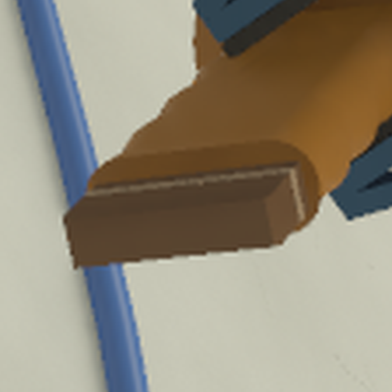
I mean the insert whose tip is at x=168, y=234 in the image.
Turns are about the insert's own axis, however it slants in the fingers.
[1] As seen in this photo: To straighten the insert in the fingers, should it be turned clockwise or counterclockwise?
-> Counterclockwise
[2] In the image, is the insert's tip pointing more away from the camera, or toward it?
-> Toward
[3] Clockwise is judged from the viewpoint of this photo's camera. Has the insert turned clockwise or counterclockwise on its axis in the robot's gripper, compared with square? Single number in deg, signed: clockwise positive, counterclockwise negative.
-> 24.6
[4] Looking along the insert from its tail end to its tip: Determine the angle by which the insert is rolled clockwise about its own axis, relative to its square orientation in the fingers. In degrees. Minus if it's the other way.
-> -24.6
